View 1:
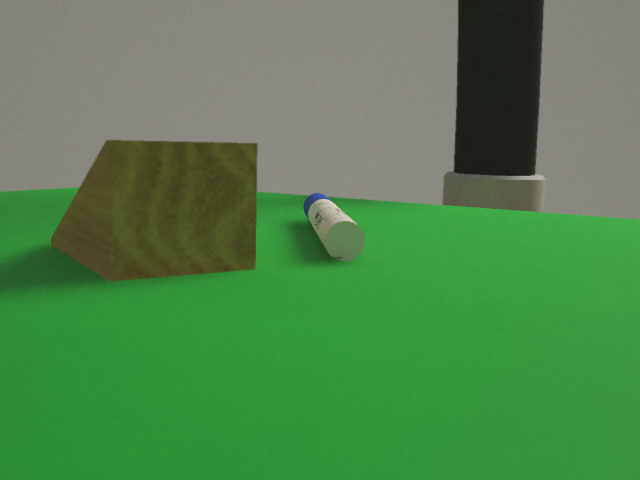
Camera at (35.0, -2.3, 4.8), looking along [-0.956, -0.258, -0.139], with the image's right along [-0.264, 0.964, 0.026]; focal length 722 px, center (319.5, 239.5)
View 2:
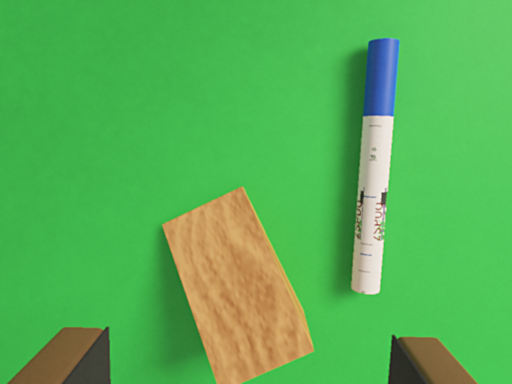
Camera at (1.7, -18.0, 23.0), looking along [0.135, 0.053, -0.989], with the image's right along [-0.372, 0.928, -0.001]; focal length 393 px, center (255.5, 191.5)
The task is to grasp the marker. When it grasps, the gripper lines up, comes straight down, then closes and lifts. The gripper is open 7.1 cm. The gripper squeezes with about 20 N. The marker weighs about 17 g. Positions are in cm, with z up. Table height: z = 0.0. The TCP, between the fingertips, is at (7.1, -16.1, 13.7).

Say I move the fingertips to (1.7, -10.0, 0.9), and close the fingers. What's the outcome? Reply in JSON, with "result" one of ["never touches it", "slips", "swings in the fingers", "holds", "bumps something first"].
{"result": "holds"}
